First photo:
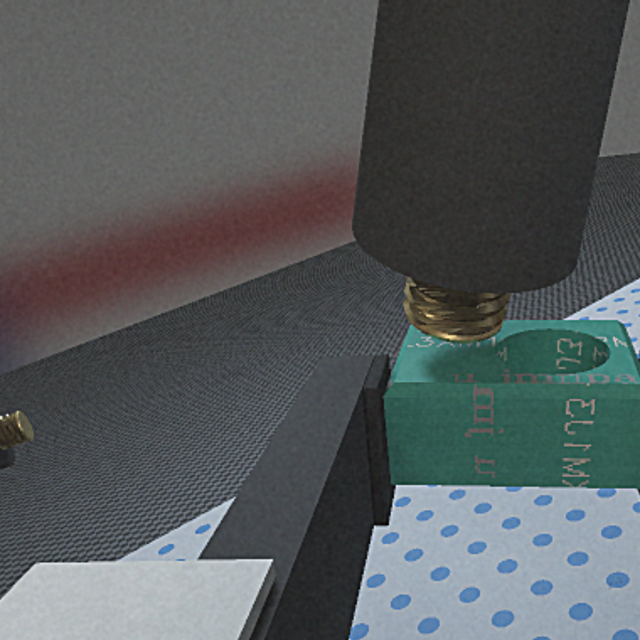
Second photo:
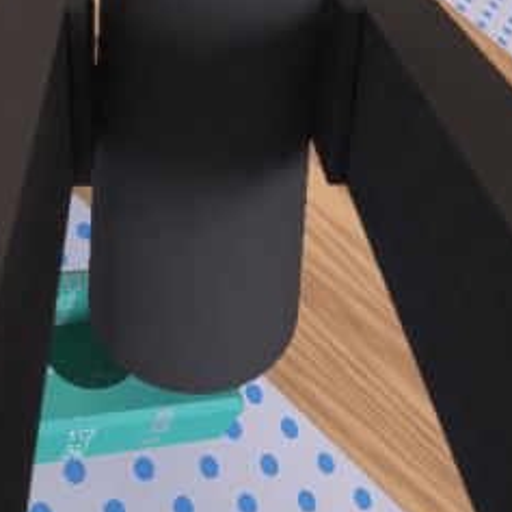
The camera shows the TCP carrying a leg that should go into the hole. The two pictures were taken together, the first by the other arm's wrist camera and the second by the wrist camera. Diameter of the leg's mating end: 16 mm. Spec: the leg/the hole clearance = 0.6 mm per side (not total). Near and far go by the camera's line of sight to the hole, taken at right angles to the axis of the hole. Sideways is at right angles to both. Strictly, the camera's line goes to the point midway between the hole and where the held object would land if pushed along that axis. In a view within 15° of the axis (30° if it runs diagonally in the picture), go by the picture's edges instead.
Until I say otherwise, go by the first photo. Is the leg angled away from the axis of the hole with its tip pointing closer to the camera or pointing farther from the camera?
farther
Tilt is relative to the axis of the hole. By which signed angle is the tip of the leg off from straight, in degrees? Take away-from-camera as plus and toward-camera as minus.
+10°
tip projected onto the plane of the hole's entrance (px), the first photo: [454, 339]
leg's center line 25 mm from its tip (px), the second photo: [195, 247]
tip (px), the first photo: [453, 316]
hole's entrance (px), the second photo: [92, 336]
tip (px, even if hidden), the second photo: [190, 342]
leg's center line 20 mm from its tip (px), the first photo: [473, 190]
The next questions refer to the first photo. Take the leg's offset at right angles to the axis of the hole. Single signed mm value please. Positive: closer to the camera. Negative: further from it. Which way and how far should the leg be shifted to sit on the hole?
4.4
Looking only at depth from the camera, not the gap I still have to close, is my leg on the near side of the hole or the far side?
It's on the far side.
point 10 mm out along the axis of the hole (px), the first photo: [554, 285]
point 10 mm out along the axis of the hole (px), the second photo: [103, 309]
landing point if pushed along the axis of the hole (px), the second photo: [184, 351]
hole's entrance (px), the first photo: [552, 350]
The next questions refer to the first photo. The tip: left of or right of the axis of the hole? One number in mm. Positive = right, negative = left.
-14.9
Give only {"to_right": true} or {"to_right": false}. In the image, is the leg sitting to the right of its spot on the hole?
{"to_right": false}
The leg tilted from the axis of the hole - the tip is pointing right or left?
left
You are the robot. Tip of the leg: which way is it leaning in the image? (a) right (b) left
b
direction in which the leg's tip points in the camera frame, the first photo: [-0.14, 0.77, 0.62]
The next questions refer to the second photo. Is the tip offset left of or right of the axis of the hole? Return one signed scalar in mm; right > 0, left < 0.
14.5
